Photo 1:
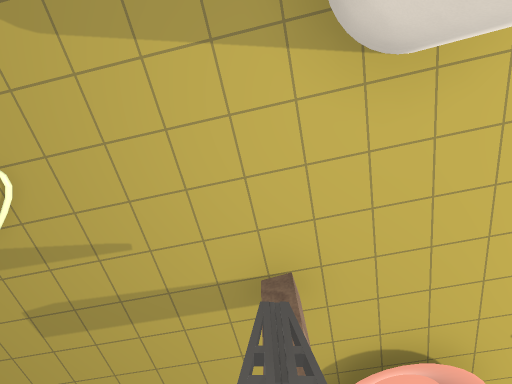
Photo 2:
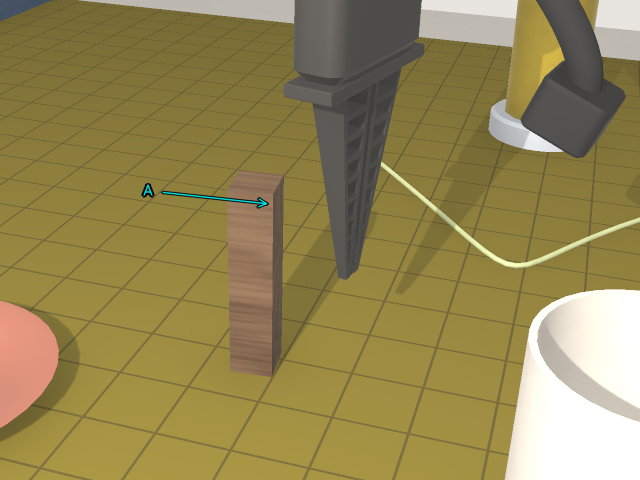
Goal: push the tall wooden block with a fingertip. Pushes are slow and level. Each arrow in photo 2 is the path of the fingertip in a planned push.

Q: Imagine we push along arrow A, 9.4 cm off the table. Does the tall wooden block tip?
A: Yes
